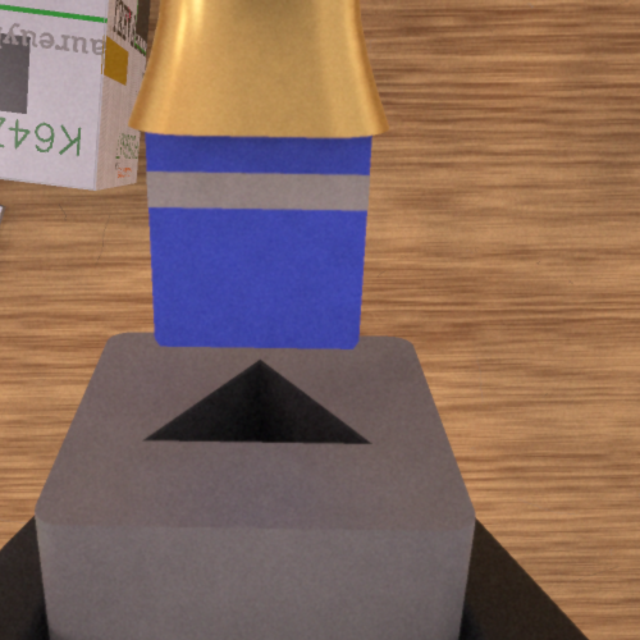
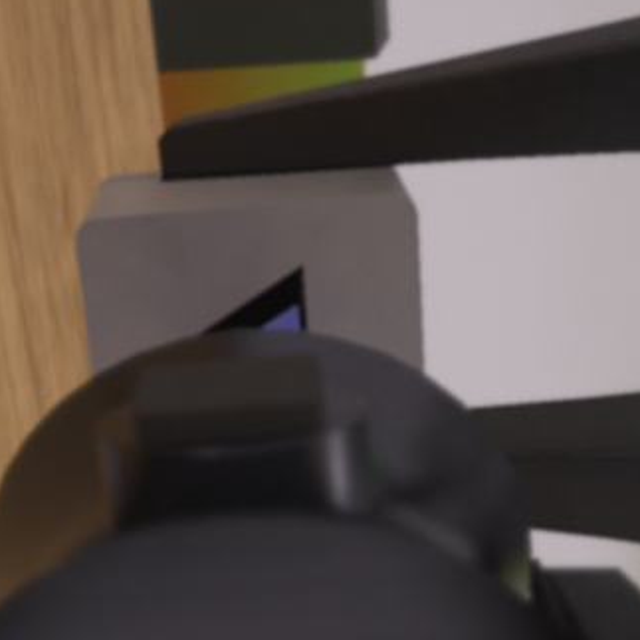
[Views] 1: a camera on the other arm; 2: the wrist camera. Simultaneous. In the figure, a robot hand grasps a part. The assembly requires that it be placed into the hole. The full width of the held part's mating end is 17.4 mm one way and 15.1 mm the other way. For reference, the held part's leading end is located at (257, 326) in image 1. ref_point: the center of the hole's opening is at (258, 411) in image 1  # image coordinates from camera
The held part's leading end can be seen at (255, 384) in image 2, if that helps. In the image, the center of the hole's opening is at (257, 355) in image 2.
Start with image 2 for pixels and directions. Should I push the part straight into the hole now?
Yes. It's lined up and straight, so slide it straight in.
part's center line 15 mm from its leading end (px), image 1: (259, 160)
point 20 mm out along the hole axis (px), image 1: (261, 203)
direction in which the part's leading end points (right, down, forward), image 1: [-0.02, 0.90, 0.43]
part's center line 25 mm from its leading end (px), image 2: (256, 482)
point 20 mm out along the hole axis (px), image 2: (258, 422)
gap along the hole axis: 9 mm
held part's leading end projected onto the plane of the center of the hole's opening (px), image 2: (255, 357)
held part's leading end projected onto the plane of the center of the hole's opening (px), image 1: (256, 410)

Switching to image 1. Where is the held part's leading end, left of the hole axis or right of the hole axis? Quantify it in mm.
0 mm
